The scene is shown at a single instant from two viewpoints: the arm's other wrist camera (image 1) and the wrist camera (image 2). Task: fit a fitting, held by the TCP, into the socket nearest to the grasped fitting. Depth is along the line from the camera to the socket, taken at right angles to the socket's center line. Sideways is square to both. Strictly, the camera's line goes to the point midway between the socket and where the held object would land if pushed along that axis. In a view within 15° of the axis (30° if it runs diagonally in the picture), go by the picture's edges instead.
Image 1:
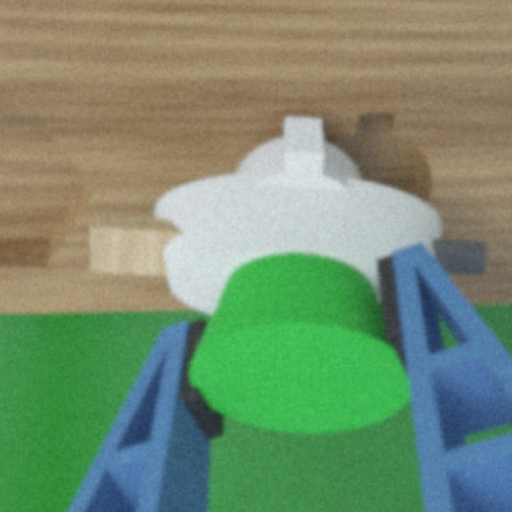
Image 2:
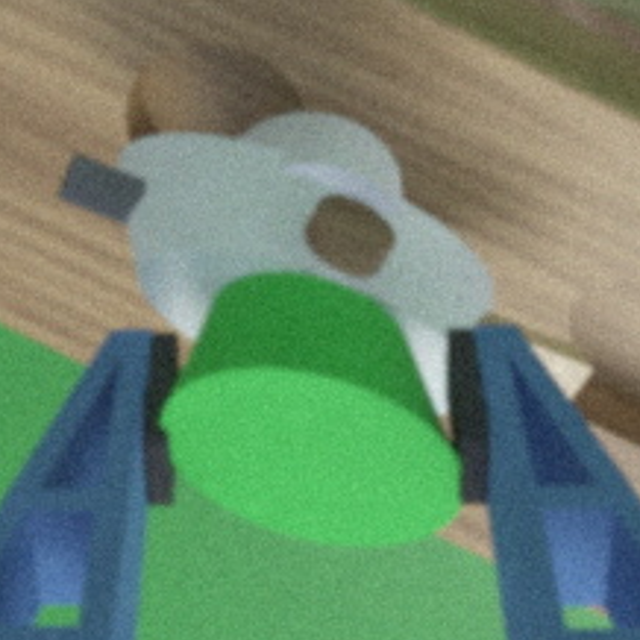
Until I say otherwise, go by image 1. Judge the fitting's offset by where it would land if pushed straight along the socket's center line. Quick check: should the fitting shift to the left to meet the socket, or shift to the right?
It should shift to the right.

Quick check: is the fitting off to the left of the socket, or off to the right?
It's off to the left.

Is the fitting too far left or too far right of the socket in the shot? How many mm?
Left, 10.2 mm

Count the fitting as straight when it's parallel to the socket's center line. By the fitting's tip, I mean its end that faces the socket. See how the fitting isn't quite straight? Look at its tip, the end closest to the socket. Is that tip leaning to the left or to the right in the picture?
Right

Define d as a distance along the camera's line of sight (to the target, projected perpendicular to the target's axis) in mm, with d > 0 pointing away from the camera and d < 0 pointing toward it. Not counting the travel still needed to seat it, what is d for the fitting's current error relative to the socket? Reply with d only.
-5.2
